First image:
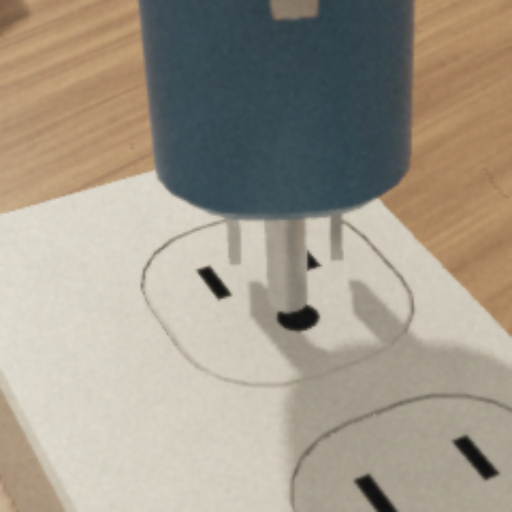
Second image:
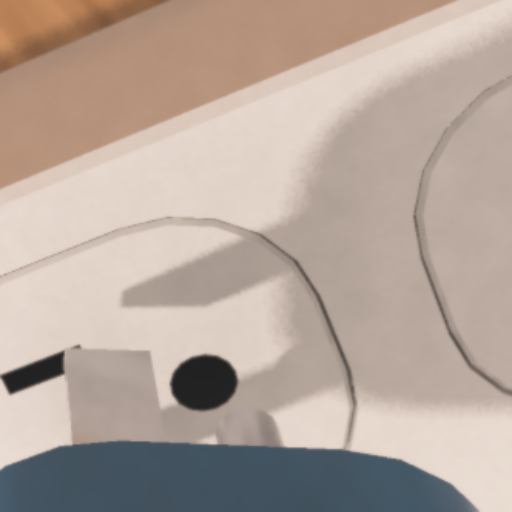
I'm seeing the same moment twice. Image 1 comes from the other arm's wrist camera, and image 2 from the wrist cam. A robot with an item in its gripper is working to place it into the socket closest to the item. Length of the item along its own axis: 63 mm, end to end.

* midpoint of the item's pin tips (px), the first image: (286, 274)
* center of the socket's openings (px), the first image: (276, 290)
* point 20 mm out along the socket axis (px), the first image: (274, 159)
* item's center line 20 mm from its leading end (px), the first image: (281, 135)
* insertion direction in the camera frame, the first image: [-0.01, 0.78, 0.62]
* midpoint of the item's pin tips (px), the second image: (168, 427)
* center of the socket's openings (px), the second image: (134, 408)
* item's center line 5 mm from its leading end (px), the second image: (176, 468)
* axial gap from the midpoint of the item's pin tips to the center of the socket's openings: 4.2 mm
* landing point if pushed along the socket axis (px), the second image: (160, 395)
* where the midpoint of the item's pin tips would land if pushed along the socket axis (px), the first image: (287, 300)

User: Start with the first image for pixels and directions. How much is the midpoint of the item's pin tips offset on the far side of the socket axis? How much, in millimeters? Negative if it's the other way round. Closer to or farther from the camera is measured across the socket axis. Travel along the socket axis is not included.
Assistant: -1.9

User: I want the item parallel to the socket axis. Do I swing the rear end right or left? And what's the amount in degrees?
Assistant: 1.2 degrees right

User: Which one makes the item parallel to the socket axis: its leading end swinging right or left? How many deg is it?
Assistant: 1.2 degrees left

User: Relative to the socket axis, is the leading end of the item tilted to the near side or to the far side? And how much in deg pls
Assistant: 2.3 degrees to the near side

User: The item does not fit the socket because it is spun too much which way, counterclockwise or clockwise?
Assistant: clockwise

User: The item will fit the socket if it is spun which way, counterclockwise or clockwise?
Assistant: counterclockwise

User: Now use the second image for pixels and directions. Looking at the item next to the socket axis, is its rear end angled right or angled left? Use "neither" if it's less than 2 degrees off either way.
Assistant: left

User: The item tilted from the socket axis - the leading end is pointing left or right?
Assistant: right
